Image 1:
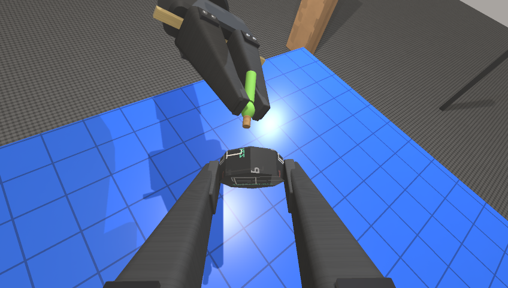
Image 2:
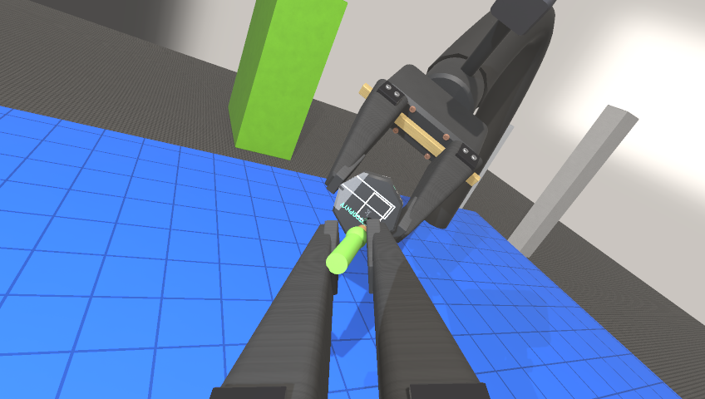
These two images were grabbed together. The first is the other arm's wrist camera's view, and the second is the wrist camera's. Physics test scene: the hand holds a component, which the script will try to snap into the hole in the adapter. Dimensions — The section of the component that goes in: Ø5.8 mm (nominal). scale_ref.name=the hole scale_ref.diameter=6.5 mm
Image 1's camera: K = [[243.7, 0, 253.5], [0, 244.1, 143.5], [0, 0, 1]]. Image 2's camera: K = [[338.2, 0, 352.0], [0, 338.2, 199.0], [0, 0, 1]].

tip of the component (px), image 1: (246, 126)
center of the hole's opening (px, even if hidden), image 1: (242, 160)
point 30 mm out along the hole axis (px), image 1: (242, 120)
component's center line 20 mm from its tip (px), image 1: (248, 103)
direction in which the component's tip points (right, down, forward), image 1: [-0.07, 0.89, -0.45]
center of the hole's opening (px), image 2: (368, 223)
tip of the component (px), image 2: (362, 230)
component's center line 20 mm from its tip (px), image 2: (353, 241)
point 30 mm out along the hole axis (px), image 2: (364, 237)
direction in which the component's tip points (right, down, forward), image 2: [0.22, -0.16, 0.96]
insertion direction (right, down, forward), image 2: [0.12, -0.16, 0.98]
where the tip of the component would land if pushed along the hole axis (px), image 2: (366, 219)
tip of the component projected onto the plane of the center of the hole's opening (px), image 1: (246, 160)

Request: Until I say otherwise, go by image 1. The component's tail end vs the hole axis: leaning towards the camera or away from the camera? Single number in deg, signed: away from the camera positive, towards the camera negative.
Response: 3.8

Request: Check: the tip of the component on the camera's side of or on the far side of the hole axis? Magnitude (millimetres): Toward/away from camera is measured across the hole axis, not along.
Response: 1 mm to the camera's side

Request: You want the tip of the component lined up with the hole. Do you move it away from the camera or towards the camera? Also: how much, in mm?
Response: 1 mm away

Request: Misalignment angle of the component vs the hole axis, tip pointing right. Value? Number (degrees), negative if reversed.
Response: -4.8

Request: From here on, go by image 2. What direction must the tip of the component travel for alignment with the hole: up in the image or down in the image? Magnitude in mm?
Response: 2 mm down

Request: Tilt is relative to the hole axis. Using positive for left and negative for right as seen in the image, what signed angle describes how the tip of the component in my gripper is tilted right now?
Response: -6.1°
